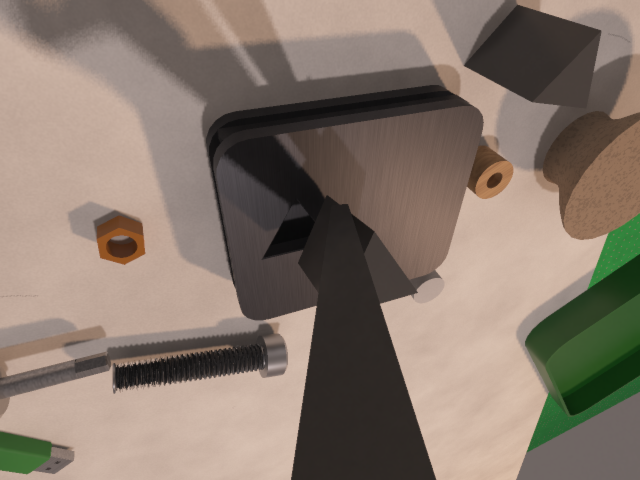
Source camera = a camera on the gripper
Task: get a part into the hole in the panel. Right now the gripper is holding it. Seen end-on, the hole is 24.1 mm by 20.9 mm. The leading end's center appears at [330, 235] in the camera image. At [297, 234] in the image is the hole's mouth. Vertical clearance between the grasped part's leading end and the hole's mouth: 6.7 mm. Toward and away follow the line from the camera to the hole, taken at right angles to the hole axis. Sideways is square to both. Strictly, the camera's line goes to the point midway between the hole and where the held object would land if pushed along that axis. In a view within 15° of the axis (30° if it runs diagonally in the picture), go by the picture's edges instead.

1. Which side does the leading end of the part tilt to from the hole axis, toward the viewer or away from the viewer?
away
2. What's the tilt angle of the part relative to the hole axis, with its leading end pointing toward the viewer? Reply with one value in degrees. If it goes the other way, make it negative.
-16
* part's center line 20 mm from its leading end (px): [356, 260]
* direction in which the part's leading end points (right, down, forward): [-0.34, -0.36, 0.87]
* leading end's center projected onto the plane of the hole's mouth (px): [323, 223]
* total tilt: 17 degrees
